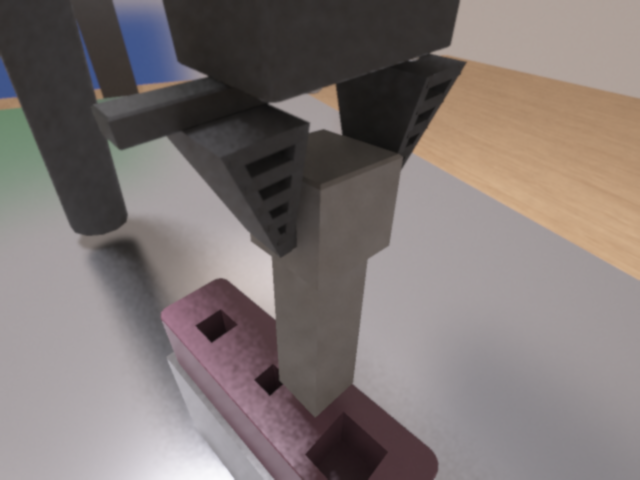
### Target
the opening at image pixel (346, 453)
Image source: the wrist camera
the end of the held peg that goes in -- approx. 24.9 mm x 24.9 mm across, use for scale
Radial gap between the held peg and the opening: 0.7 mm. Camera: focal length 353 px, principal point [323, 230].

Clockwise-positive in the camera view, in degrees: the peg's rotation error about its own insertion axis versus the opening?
2.7°
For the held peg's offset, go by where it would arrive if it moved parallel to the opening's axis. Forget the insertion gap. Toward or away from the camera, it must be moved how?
Toward the camera
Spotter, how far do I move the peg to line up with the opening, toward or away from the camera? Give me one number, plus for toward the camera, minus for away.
+25 mm
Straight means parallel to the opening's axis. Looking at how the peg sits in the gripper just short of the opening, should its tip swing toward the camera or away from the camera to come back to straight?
Its tip should swing 3.0° away from the camera.
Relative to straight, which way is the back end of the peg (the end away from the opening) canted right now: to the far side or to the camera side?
Far side
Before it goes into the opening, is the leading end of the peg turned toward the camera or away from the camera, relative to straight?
toward
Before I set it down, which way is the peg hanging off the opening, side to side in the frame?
Left
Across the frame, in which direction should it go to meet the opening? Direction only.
right
